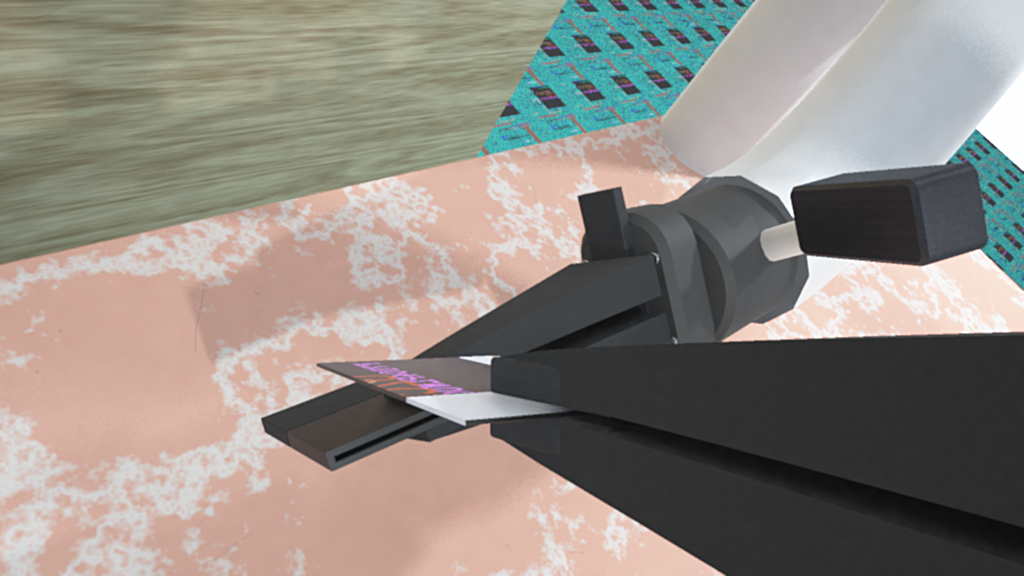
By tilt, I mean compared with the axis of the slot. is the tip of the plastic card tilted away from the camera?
yes
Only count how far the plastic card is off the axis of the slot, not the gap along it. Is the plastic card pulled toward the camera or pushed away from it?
pulled
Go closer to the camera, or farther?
Farther.
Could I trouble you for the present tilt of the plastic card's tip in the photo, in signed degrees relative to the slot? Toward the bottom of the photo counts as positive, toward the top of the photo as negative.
-2°
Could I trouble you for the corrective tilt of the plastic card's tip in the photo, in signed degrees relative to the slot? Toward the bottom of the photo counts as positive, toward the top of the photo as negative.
+2°
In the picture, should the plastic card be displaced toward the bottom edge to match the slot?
Yes
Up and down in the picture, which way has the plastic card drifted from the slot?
Up
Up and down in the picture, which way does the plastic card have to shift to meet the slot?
Down
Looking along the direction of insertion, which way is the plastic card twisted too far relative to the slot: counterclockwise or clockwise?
clockwise
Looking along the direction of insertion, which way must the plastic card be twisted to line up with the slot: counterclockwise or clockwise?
counterclockwise
